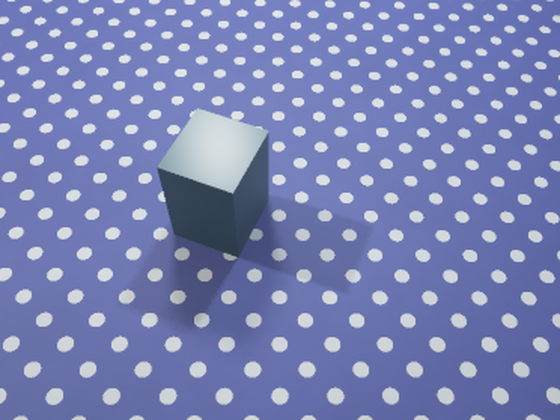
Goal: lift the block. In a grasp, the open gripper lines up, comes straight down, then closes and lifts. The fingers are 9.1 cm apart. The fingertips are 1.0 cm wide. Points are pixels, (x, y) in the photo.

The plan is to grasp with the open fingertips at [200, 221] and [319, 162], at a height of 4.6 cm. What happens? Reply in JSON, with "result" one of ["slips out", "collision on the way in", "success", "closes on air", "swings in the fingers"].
{"result": "slips out"}
